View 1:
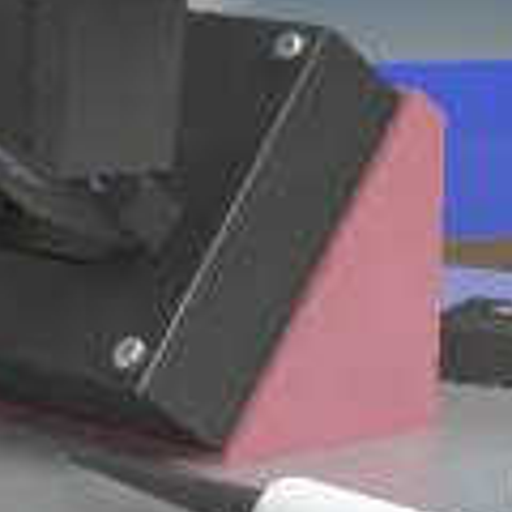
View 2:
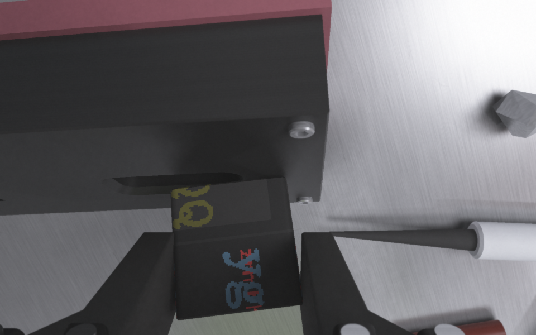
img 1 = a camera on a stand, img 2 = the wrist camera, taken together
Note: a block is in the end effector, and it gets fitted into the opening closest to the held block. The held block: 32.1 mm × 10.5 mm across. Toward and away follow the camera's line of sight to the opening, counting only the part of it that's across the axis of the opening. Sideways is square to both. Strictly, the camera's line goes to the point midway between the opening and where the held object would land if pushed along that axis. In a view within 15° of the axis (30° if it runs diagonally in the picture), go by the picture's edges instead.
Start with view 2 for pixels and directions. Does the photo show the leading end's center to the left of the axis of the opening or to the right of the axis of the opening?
Right
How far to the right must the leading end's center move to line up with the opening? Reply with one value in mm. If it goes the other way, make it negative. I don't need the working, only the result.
-15.2
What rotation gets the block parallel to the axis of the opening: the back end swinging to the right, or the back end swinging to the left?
Left
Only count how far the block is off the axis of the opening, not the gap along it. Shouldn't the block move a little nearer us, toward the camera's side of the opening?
No
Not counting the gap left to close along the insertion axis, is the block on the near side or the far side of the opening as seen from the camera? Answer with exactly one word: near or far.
near
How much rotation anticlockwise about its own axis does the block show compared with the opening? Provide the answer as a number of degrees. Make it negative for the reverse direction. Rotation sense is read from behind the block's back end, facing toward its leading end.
-6
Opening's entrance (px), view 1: (48,206)
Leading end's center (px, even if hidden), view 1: (105,209)
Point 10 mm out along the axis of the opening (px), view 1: (11,176)
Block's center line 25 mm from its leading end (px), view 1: (19,134)
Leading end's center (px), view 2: (229,186)
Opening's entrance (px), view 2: (176,184)
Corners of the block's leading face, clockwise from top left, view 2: (170,188), (284,175), (283,185), (177,197)
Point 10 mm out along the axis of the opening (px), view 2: (174,218)
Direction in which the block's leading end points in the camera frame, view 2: [-0.12, -0.94, 0.31]
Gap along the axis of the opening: 1.7 mm
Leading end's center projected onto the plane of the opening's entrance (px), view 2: (229,181)
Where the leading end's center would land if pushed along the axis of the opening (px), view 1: (112,214)
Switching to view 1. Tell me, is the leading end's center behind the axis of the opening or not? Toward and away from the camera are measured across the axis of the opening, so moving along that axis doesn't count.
No
